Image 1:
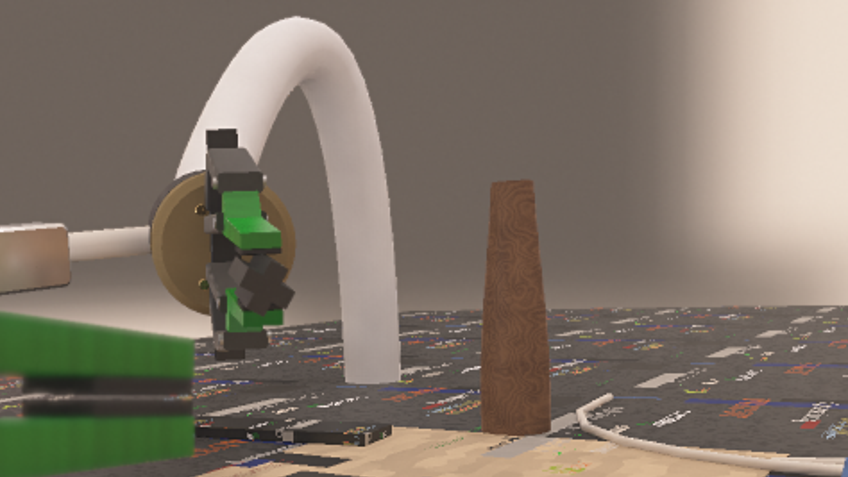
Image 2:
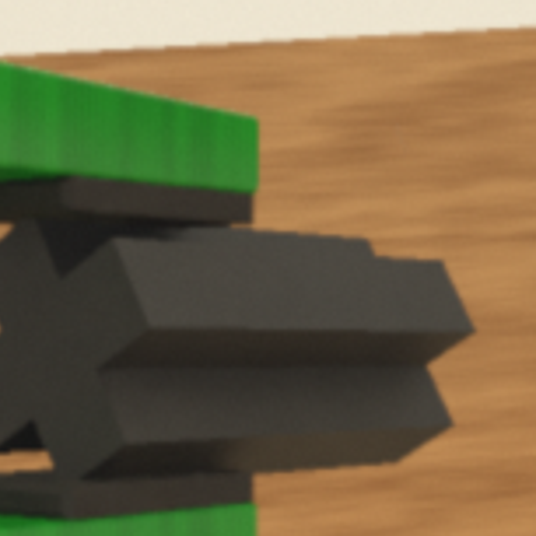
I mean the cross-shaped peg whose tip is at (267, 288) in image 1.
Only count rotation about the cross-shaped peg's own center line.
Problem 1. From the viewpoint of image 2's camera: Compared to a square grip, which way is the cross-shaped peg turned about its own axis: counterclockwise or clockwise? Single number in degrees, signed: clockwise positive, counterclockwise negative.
-30
